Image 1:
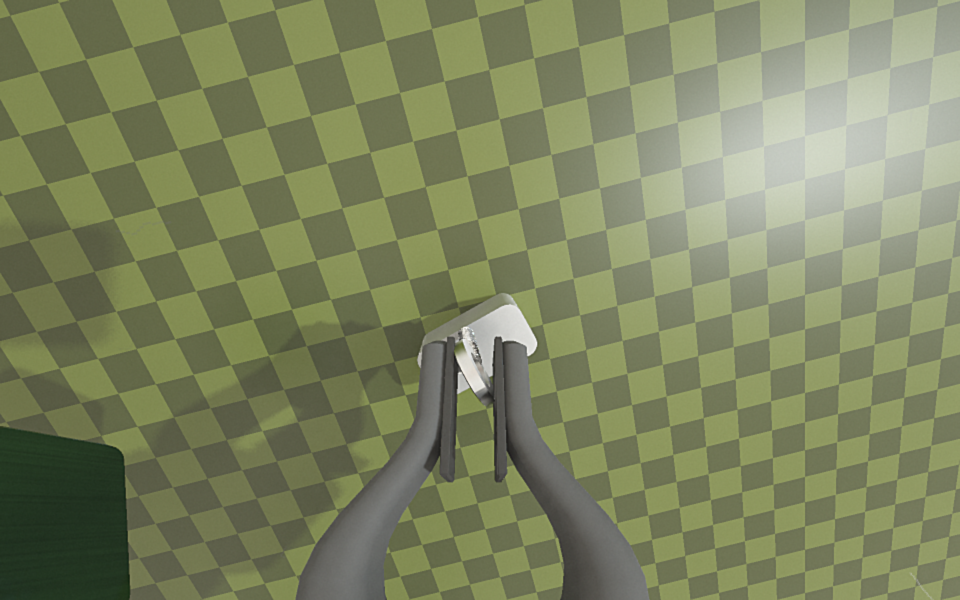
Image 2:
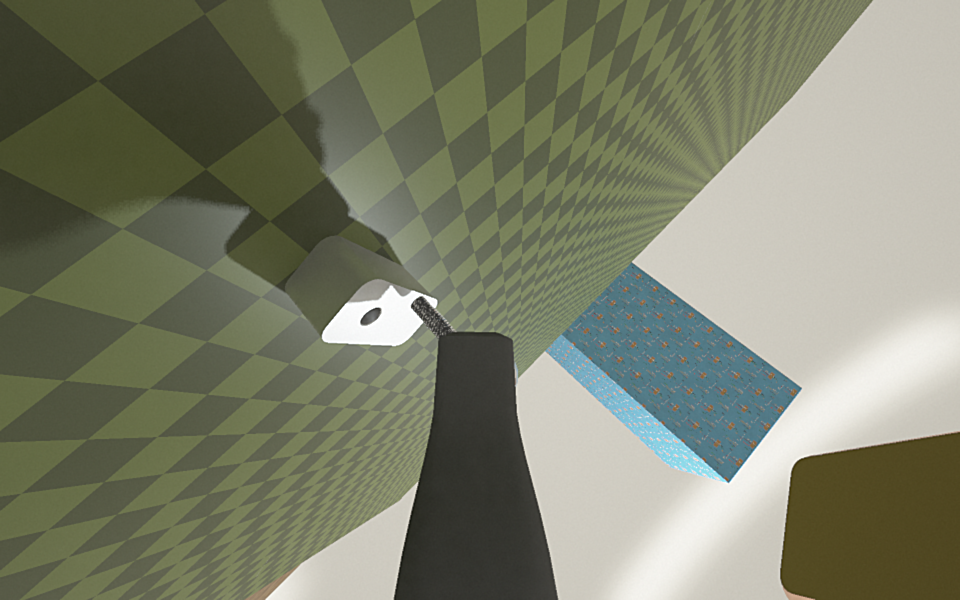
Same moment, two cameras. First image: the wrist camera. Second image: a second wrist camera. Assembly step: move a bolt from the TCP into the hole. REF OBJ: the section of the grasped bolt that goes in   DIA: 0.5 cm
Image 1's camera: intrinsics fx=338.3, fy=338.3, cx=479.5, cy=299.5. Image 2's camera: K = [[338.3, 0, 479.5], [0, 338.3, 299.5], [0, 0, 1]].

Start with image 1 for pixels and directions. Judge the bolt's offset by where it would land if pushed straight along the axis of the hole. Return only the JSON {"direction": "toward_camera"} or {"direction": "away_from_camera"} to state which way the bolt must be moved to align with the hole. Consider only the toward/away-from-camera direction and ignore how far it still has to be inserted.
{"direction": "away_from_camera"}
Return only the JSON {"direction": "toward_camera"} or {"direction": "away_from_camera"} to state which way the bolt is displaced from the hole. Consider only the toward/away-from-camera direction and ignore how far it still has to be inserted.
{"direction": "toward_camera"}
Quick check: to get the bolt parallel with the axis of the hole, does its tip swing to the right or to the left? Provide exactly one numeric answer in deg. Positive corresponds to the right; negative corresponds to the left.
+4.2
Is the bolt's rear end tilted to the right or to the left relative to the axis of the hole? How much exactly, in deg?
Right, 4.2°
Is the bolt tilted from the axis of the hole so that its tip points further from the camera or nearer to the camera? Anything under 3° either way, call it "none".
none
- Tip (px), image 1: [465, 334]
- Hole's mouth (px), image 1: [458, 364]
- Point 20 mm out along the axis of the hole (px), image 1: [458, 396]
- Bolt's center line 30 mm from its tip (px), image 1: [476, 379]
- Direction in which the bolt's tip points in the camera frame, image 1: [-0.13, -0.25, 0.96]
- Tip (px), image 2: [416, 301]
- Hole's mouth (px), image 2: [371, 316]
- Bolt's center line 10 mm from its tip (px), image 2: [441, 328]
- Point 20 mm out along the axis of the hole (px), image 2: [422, 374]
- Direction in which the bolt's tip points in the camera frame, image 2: [-0.67, -0.69, 0.26]
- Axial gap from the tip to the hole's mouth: 2.8 mm
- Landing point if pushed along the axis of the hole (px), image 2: [410, 294]
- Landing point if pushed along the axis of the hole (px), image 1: [465, 331]
